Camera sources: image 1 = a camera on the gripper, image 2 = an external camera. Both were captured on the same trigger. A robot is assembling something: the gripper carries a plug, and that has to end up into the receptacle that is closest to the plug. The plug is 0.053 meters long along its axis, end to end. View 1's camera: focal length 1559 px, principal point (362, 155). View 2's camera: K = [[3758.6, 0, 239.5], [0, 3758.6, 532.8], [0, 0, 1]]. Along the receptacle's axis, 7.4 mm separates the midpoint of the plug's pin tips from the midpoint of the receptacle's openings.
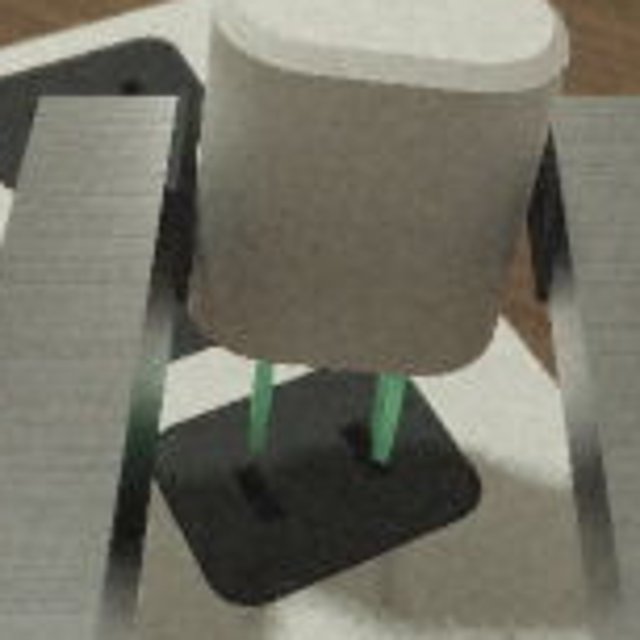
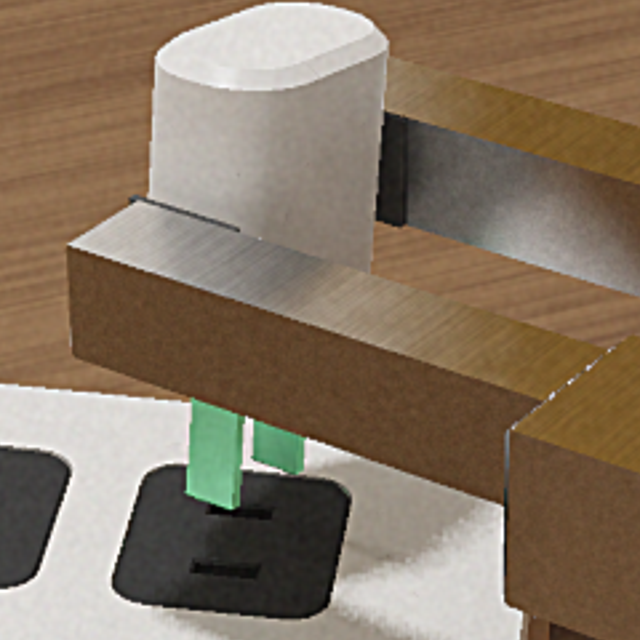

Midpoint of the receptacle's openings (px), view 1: (313, 470)
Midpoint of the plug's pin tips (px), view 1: (318, 434)
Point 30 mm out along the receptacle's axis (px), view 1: (314, 273)
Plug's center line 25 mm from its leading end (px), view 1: (350, 254)
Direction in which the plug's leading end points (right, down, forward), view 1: [-0.14, 0.77, 0.62]
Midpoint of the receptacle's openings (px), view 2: (233, 539)
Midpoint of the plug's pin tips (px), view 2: (245, 484)
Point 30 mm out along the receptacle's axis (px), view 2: (242, 308)
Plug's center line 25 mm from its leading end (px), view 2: (258, 278)
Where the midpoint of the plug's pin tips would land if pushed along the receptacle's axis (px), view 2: (242, 540)
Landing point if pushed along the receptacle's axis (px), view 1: (317, 478)
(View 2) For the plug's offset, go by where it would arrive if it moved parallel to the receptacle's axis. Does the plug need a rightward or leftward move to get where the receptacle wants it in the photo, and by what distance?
Leftward, 1 mm
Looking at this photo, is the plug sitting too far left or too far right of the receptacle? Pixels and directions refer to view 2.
It's sitting too far right.
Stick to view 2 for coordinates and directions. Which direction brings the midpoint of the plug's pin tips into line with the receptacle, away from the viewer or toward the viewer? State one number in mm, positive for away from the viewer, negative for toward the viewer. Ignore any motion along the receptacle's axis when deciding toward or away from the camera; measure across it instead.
0
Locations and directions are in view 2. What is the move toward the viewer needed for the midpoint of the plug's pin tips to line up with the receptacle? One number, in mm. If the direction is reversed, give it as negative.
0
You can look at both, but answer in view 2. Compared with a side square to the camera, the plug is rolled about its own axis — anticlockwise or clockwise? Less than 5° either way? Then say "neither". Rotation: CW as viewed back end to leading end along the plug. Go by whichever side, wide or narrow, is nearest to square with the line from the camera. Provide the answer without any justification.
Clockwise
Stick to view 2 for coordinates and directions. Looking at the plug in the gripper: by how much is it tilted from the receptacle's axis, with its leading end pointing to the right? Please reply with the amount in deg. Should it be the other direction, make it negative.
-1.3
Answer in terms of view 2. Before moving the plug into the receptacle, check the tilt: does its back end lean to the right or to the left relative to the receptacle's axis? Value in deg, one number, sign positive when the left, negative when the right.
-1.3
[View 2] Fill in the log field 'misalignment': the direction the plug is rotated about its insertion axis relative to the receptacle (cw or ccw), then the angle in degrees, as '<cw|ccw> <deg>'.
cw 27.9
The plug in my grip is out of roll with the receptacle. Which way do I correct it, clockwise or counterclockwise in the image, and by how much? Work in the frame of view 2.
Counterclockwise, by 27.9°.
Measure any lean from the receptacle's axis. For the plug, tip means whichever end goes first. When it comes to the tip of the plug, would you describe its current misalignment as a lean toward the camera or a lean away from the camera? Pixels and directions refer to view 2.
Toward
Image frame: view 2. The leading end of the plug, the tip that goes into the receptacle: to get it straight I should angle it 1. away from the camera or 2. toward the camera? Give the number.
1
